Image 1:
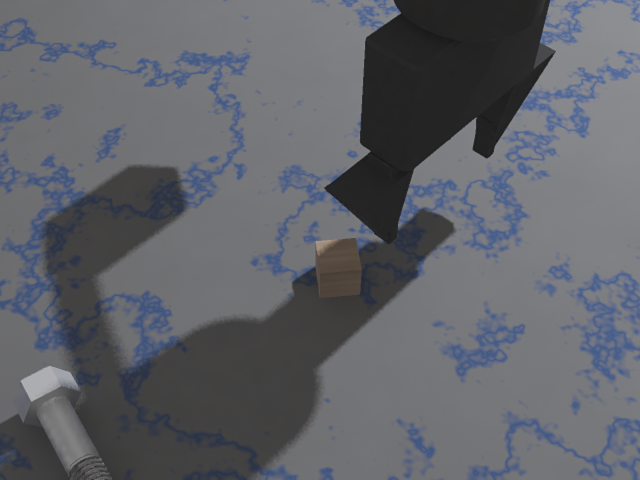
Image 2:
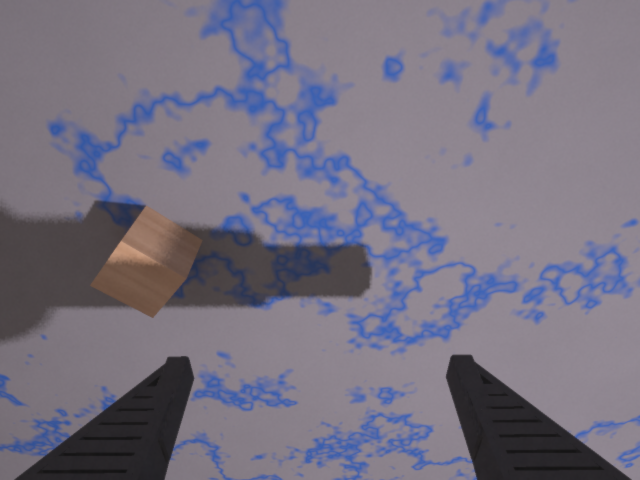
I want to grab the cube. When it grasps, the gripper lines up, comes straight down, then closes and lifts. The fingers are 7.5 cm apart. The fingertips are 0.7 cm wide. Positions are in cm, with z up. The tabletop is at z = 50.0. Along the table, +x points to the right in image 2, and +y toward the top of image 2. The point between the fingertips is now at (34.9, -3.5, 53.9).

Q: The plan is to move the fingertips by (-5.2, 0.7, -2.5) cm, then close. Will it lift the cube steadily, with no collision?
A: No.
